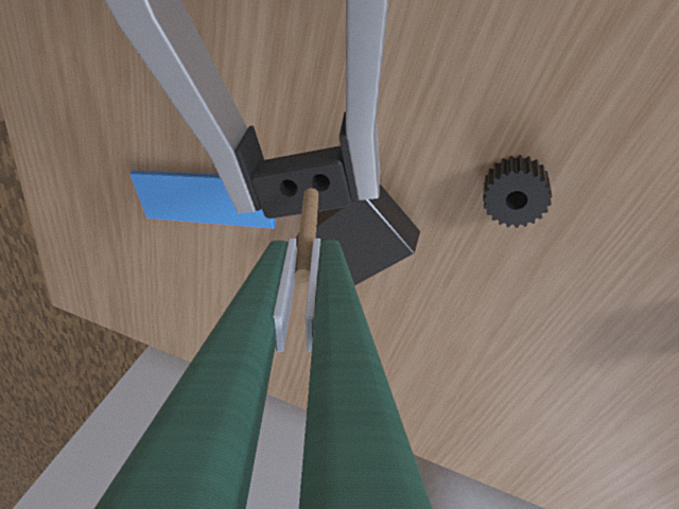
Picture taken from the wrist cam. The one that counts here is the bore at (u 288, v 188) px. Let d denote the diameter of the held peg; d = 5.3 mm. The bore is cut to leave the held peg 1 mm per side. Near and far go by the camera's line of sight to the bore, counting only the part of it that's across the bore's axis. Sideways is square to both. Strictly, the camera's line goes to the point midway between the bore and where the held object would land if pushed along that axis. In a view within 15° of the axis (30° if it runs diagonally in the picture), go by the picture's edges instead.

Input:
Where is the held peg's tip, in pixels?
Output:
(311, 194)

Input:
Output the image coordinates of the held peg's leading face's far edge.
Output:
(308, 200)

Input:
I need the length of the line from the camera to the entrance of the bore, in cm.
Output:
17.6 cm

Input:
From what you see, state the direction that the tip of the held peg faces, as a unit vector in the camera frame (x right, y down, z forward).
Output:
[0.00, -0.63, 0.78]

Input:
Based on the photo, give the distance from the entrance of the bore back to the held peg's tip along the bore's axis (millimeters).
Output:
8.5 mm

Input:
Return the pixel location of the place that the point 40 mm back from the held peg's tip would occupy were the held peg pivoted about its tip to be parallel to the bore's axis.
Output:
(288, 256)

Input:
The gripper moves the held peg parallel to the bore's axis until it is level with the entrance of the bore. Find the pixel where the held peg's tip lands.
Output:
(315, 184)

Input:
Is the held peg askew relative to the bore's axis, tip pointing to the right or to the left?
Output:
left

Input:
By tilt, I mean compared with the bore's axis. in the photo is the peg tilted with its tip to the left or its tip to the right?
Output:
left

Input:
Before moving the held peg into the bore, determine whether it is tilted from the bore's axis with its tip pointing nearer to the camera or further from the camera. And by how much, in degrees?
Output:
nearer, 2°

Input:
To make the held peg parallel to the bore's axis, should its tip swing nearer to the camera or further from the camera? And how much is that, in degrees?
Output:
further, 2°

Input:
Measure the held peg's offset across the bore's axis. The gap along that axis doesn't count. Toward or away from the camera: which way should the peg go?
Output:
Away from the camera

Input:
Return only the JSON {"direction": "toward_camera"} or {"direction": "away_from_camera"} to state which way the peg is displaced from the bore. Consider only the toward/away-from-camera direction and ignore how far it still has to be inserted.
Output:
{"direction": "toward_camera"}

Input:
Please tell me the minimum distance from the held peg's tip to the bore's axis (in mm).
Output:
10.5 mm
